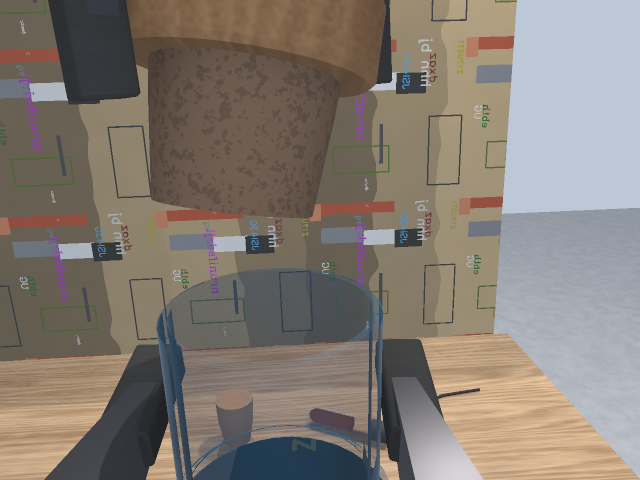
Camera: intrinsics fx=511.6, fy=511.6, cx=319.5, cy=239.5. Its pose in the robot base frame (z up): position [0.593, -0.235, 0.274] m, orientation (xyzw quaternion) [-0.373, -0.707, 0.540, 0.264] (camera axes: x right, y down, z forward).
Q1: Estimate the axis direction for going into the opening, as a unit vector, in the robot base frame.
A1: [-0.02, -0.03, -1.00]
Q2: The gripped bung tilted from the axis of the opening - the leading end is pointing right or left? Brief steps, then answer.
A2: Leading end at (234, 206)
30 mm back along its center line: (250, 40)
If it were straight, that would be at (221, 33)
The difference has a component of 29.1 px right
At about 5.84 px/mm, that's 29.1 / 5.84 = 5.0 mm
Its back end leans asin(5.0 / 30) = 10° that way, so its leading end points left
Answer: left
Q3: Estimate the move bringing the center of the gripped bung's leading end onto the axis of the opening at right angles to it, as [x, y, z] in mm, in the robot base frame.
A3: [6.9, 14.2, -0.6]
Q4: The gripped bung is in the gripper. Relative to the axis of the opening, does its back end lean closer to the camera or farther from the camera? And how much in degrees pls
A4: farther, 10°
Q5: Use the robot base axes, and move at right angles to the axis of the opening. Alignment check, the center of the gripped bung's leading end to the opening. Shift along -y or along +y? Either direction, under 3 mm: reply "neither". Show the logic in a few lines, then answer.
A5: Move right ≈ 5.4 mm, along [-0.70, 0.72, -0.01]
Move farther from the camera ≈ -14.9 mm, along [-0.72, -0.69, 0.04]
y: 5.4 × 0.72 + -14.9 × -0.69 = 14.2 mm
Answer: +y
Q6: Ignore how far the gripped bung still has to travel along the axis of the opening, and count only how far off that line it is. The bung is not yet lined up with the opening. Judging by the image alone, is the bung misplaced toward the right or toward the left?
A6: Toward the left
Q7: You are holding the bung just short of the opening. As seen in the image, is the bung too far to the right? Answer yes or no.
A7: No
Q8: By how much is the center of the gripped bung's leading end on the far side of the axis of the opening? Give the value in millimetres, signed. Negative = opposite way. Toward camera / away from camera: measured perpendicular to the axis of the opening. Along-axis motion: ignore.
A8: +14.9
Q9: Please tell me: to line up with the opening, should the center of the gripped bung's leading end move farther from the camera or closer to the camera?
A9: closer
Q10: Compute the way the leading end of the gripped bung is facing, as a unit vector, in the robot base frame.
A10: [0.22, -0.03, -0.98]
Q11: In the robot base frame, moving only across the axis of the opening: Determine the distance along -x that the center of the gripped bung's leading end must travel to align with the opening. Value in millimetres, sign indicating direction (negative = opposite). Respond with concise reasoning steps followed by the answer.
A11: Move right ≈ 5.4 mm, along [-0.70, 0.72, -0.01]
Move farther from the camera ≈ -14.9 mm, along [-0.72, -0.69, 0.04]
x: 5.4 × -0.7 + -14.9 × -0.72 = 6.9 mm
Answer: -6.9
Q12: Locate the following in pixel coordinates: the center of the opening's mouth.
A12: (271, 307)
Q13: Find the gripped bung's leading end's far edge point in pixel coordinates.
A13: (233, 201)
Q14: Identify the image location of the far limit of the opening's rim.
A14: (266, 270)
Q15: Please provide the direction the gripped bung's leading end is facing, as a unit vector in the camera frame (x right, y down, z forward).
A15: [-0.12, 0.99, 0.12]
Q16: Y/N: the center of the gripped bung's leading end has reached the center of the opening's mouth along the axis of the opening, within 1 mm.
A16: no
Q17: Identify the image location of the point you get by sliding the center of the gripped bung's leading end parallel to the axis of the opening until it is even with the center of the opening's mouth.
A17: (239, 276)
